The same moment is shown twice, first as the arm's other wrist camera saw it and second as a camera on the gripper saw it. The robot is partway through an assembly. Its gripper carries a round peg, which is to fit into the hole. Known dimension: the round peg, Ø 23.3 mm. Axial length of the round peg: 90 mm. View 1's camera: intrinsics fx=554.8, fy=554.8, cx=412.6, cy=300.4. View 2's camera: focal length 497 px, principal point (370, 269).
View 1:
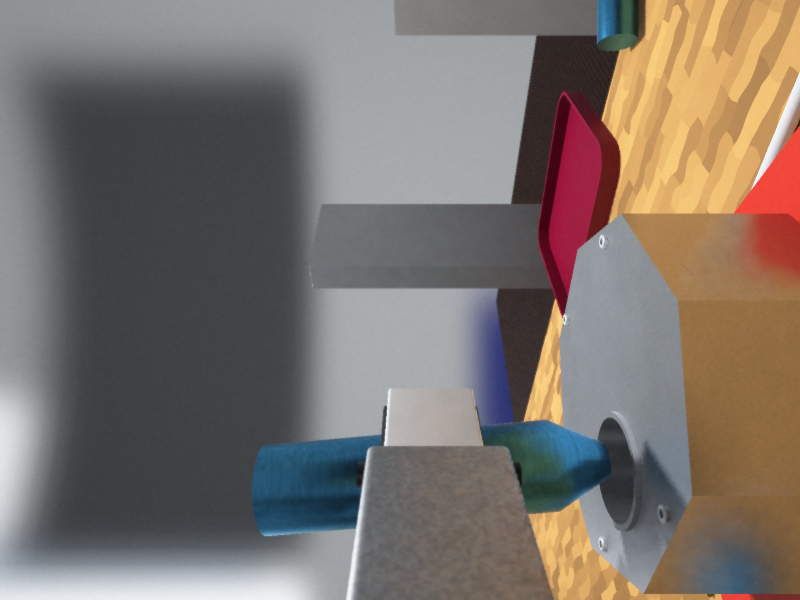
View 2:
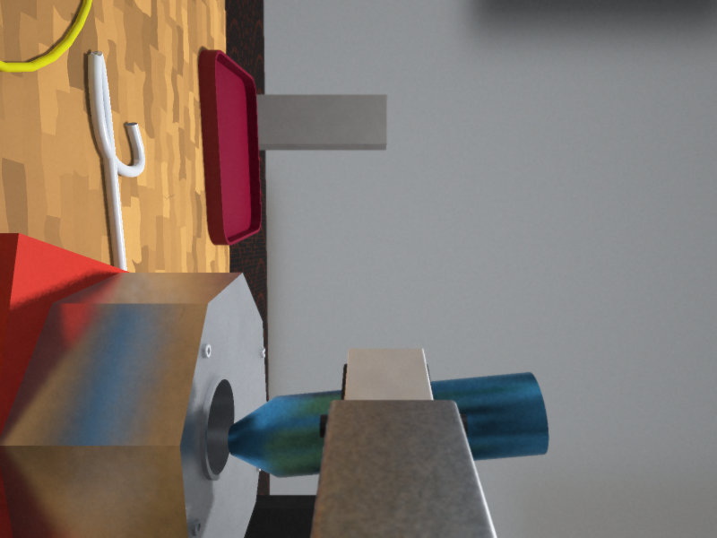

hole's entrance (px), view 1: (613, 469)
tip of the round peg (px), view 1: (605, 459)
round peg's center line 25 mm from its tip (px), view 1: (509, 468)
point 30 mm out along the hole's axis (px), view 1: (500, 469)
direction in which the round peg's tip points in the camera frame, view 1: [0.99, -0.10, -0.05]
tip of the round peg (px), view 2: (232, 440)
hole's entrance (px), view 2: (221, 425)
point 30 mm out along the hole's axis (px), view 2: (322, 425)
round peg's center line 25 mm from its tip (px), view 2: (315, 432)
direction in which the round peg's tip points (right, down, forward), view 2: [-0.99, 0.10, 0.04]
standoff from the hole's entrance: 3 mm
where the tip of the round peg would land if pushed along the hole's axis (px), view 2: (222, 440)
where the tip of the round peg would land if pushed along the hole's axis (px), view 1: (617, 459)
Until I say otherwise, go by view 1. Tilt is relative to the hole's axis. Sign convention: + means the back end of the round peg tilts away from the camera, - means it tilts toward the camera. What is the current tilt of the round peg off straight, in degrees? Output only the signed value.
+4
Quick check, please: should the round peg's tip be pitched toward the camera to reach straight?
No
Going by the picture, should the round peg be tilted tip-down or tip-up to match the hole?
tip-down
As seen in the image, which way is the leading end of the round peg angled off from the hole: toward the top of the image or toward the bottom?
top
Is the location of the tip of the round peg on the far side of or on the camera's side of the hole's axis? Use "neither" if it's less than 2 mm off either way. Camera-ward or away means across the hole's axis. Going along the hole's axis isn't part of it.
camera's side
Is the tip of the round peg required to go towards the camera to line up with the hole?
no
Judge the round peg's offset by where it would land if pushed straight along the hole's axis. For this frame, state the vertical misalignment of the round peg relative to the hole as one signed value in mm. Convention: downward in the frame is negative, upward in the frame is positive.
+2 mm
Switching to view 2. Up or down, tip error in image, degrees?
Down 5°
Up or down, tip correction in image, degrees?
Up 5°
